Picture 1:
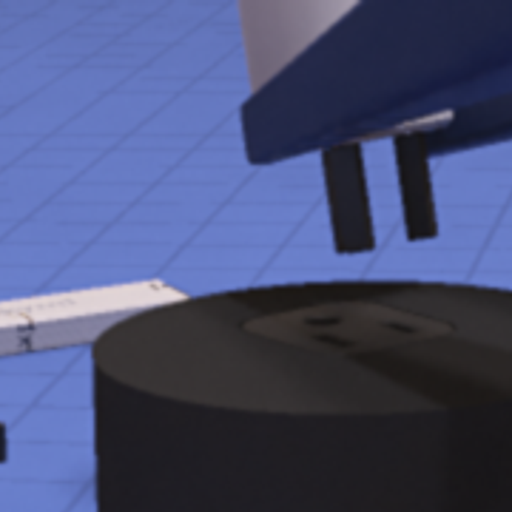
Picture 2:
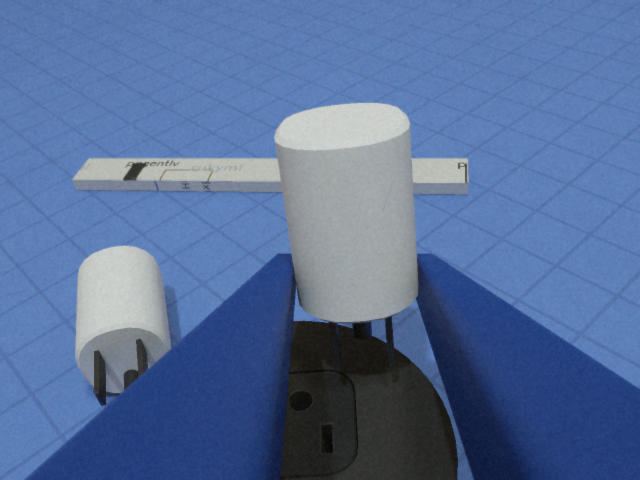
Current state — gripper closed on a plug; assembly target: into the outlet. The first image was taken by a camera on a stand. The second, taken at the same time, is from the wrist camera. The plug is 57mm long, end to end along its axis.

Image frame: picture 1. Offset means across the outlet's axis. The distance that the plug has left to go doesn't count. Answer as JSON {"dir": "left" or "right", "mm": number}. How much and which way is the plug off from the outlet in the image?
{"dir": "right", "mm": 4}
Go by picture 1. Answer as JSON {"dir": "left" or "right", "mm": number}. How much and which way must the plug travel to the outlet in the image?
{"dir": "left", "mm": 4}
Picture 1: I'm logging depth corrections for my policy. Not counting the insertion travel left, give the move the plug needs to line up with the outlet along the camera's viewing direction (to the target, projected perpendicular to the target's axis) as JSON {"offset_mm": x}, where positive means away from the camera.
{"offset_mm": -21}
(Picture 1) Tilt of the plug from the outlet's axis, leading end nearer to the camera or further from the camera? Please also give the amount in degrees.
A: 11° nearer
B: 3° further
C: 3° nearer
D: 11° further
A
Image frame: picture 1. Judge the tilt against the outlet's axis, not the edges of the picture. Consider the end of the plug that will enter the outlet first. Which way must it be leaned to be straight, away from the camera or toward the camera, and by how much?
Away from the camera, 11°
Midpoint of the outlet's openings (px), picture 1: (346, 327)
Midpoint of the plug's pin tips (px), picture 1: (372, 249)
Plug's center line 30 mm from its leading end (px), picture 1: (344, 58)
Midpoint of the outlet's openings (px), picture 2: (299, 420)
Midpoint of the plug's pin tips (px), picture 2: (363, 348)
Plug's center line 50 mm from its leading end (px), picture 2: (344, 153)
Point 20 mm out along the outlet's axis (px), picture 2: (287, 366)
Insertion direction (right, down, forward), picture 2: [0.11, 0.76, 0.64]
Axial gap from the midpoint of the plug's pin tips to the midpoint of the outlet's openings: 7 mm
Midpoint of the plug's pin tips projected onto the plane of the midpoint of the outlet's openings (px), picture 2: (365, 367)
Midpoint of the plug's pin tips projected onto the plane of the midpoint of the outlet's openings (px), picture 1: (371, 293)
